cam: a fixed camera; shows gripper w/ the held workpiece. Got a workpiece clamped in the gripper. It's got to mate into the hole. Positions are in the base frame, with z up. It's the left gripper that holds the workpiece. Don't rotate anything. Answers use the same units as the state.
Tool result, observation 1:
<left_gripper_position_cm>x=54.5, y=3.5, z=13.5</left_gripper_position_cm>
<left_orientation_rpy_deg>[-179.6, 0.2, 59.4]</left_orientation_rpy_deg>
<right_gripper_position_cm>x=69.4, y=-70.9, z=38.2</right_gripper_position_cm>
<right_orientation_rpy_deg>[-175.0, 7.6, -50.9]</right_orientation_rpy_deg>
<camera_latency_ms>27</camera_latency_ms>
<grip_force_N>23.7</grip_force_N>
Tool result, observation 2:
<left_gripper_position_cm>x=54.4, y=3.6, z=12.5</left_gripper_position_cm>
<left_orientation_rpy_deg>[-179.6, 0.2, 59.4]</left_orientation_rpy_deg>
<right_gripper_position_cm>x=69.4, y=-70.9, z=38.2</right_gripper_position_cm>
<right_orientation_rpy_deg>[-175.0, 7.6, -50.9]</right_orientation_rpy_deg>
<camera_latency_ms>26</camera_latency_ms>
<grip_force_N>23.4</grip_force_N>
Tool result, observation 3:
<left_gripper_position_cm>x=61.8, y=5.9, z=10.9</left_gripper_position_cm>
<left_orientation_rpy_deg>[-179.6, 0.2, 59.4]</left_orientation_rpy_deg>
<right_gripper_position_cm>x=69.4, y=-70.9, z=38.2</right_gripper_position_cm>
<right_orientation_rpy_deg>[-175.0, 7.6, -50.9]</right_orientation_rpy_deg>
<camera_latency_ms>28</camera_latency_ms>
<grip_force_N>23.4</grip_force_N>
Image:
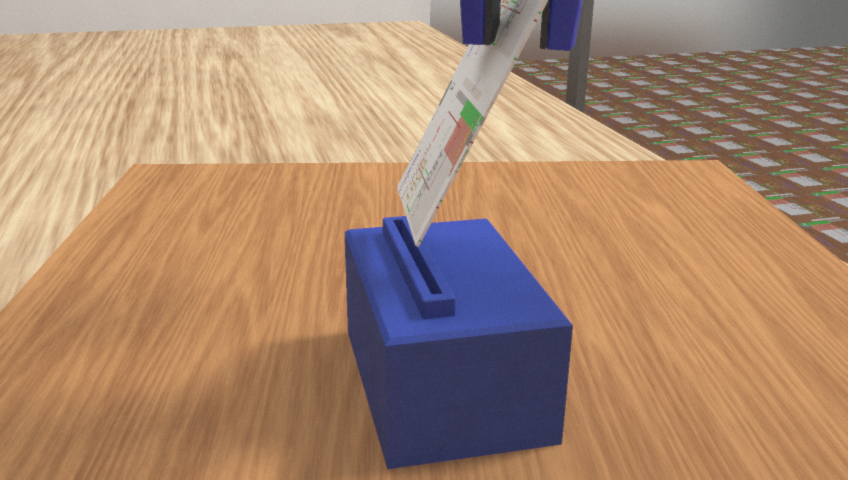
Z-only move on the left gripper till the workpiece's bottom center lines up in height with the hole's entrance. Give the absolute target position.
x=61.8, y=5.9, z=9.9

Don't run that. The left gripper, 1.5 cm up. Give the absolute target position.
x=61.8, y=5.9, z=12.4
